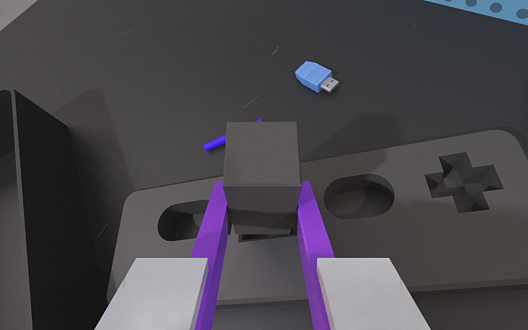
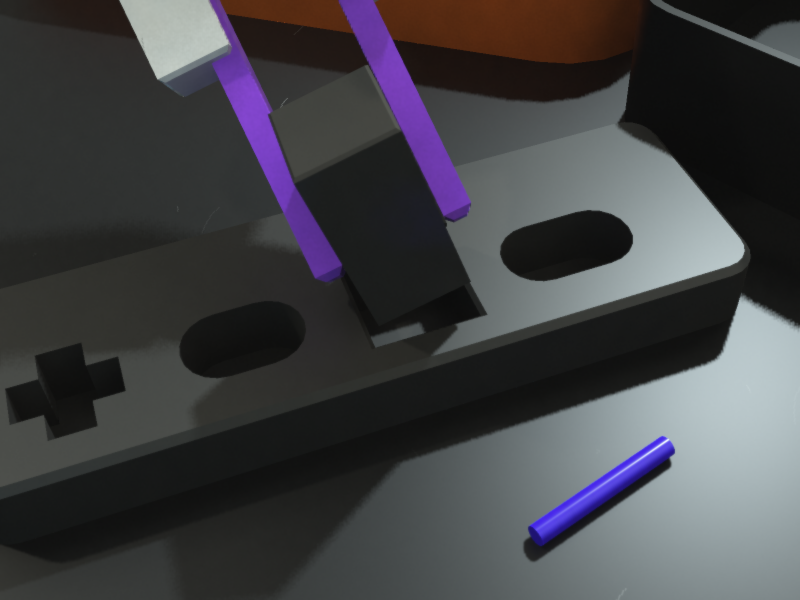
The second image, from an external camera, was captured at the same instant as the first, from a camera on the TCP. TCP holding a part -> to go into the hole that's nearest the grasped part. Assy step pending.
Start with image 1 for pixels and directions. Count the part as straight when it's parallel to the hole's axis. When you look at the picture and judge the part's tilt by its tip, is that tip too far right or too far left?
The tip is too far left.
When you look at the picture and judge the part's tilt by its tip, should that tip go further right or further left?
The tip should go further right.
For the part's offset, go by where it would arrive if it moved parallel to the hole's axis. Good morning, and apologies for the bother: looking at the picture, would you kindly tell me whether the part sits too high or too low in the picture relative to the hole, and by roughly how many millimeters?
Too low, by 1 mm
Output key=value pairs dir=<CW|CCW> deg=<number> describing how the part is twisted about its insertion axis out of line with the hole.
dir=CW deg=2.0
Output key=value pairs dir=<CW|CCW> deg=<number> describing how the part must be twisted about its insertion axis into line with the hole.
dir=CCW deg=2.0
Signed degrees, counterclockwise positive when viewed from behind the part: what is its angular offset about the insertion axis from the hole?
-2.0
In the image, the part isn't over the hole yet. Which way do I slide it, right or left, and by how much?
Right, 1 mm
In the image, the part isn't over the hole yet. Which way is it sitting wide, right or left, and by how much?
Left, 1 mm
